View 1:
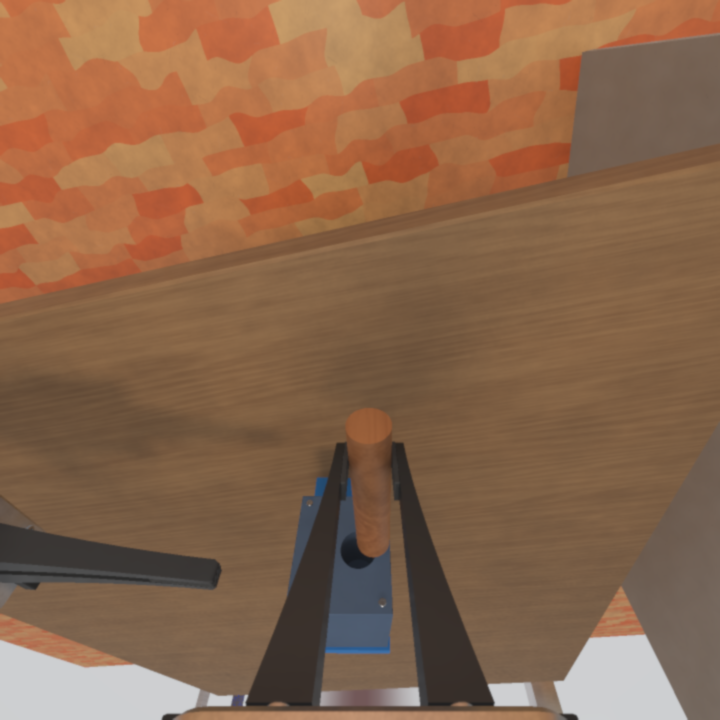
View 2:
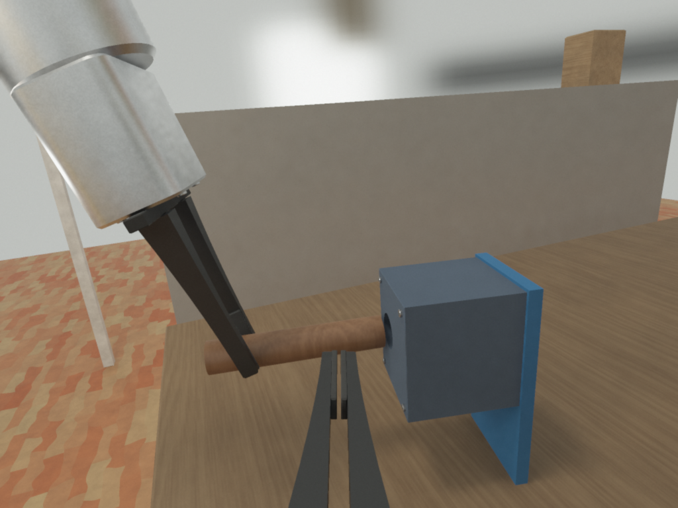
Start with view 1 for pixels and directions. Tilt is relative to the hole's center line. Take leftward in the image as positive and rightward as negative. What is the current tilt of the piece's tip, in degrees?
-2°
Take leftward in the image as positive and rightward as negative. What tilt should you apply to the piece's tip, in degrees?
2°
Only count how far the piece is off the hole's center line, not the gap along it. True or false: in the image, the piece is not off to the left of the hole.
True
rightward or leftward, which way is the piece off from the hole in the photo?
rightward
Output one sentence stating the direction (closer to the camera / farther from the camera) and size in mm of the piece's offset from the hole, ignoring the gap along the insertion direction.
The piece is 5 mm farther from the camera.
